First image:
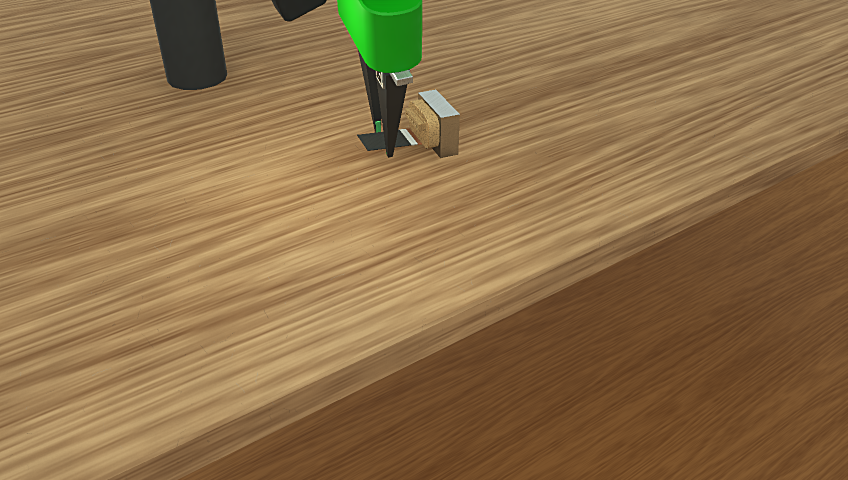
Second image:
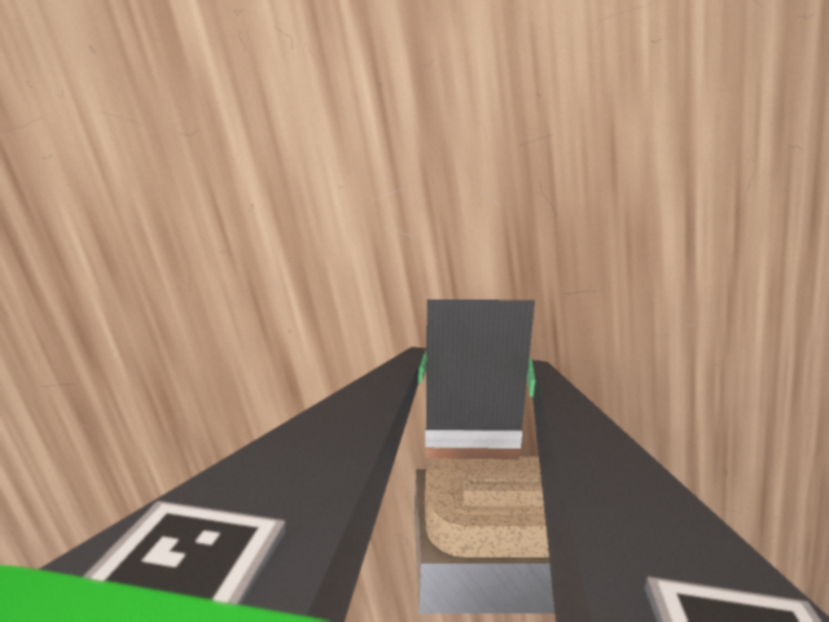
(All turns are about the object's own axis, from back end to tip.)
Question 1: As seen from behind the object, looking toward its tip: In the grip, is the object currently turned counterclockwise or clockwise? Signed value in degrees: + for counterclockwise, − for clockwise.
8
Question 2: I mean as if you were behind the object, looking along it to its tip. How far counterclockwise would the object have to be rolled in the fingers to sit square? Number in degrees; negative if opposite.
-8
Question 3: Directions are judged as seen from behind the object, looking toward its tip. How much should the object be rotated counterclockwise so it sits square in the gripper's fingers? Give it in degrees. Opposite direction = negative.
-8
